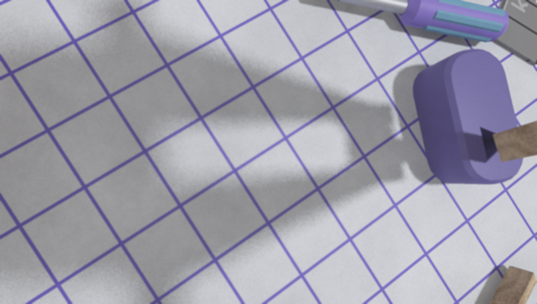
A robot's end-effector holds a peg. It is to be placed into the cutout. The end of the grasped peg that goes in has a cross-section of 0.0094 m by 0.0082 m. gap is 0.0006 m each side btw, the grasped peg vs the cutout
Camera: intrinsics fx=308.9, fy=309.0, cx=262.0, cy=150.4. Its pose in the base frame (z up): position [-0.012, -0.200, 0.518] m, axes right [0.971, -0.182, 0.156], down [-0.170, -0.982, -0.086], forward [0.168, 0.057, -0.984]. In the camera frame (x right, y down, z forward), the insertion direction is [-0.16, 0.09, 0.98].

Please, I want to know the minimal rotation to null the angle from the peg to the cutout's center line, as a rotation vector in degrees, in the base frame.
[7, 5, 0]
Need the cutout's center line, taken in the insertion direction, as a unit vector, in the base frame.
[0.00, 0.00, -1.00]
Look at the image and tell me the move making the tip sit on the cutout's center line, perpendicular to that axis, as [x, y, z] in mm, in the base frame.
[-0.6, 2.4, 0.0]
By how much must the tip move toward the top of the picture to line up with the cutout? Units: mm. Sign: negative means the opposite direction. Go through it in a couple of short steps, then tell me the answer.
Tip at [503, 147], cutout at [491, 141]
Gap along the axis ≈ 3.2 mm
Pushed straight in, it lands at [495, 148]
Its miss has a component of 6.9 px toward the bottom of the picture
Scale that way ≈ 2.96 px/mm
Offset = 6.9 / 2.96 = 2.3 mm
Final answer: +2.3
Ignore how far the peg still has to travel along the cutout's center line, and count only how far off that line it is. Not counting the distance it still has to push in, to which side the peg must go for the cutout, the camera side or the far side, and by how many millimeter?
To the camera side, 0.8 mm.
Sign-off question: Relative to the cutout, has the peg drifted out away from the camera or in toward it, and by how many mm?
Out away from the camera, 0.8 mm
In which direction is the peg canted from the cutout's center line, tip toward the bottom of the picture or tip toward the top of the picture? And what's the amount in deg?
7° down
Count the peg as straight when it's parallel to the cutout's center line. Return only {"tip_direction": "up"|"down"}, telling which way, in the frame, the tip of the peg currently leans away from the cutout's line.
{"tip_direction": "down"}
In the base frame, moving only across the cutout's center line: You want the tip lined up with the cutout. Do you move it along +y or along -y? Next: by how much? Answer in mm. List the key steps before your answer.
Move toward the bottom of the picture ≈ -2.3 mm, along [-0.07, -1.00, 0.00]
Move to the far side ≈ -0.8 mm, along [1.00, -0.07, 0.00]
y: -2.3 × -1.0 + -0.8 × -0.07 = 2.4 mm
Final answer: 2.4 mm +y
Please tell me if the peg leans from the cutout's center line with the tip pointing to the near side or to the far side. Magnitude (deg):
5° to the far side
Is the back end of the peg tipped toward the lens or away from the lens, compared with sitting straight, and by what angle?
Toward the lens, 5°
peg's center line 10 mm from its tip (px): [531, 140]
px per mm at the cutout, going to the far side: 2.5
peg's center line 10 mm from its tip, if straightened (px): [534, 144]
